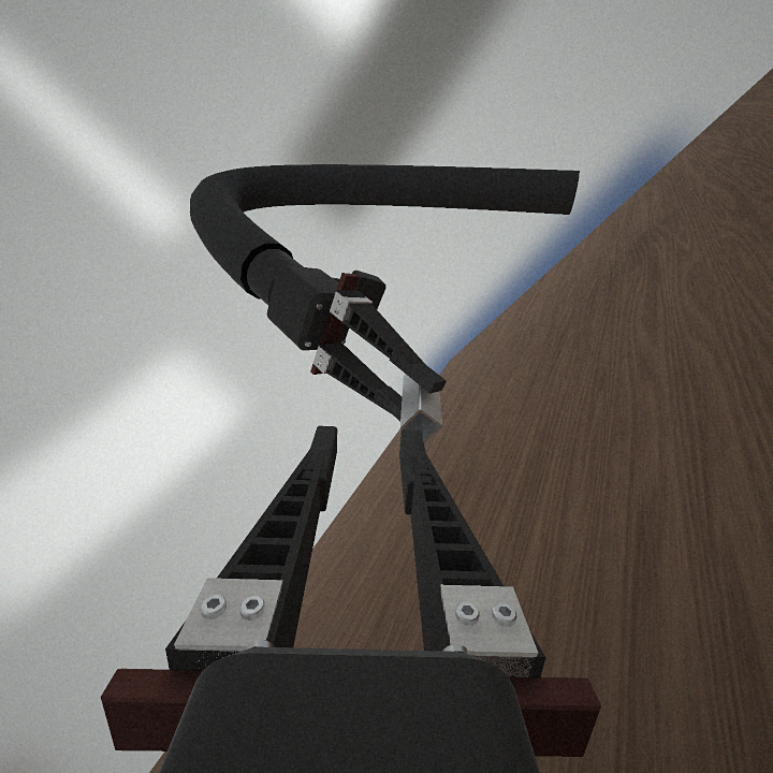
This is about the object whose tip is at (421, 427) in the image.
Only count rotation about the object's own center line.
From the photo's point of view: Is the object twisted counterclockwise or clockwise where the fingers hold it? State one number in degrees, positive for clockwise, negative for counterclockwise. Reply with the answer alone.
19
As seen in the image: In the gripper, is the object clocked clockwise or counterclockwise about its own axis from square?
Clockwise
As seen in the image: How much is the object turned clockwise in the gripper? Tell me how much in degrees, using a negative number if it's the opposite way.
19
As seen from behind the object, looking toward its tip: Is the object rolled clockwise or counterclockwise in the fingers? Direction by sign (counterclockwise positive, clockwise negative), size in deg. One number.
19
